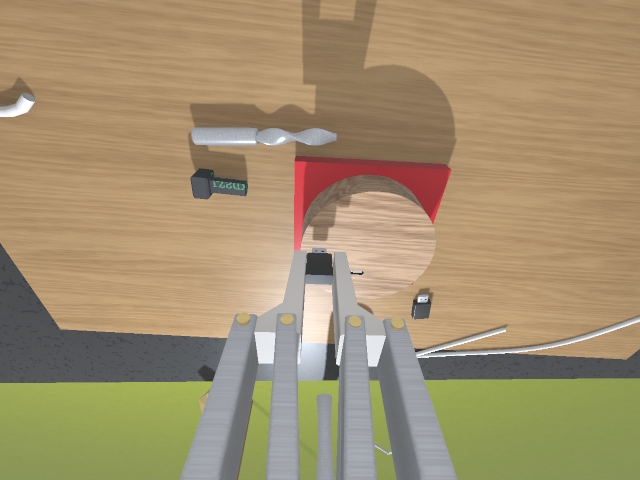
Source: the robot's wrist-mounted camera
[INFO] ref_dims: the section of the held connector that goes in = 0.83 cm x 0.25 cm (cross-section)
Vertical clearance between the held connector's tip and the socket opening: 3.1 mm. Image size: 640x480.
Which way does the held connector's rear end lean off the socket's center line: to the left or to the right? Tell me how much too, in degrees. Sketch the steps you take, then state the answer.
Leading end at (319, 249)
20 mm back along its center line: (319, 273)
If it were straight, that would be at (319, 273)
The difference has a component of 0.0 px to the right
At about 1.98 px/mm, that's 0.0 / 1.98 = 0.0 mm
Its rear end leans asin(0.0 / 20) = 0° that way
So: 0°
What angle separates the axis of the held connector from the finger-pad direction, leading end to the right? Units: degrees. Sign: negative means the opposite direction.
0
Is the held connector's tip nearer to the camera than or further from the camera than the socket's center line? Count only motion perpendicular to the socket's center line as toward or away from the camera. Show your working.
Leading end at (319, 249), socket at (356, 272)
Gap along the axis ≈ 3.1 mm
Pushed straight in, it lands at (319, 246)
Its miss has a component of 29.7 px nearer to the camera
Scale that way ≈ 1.32 px/mm
Offset = 29.7 / 1.32 = 22.5 mm
So: nearer
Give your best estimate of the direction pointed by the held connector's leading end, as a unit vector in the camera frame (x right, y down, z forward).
[0.00, -0.57, 0.82]
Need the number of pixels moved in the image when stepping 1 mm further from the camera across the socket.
1.2
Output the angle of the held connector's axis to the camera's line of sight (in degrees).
36°
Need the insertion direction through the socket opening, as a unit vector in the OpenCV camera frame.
[0.00, -0.57, 0.82]
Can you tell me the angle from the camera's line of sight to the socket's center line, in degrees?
42°
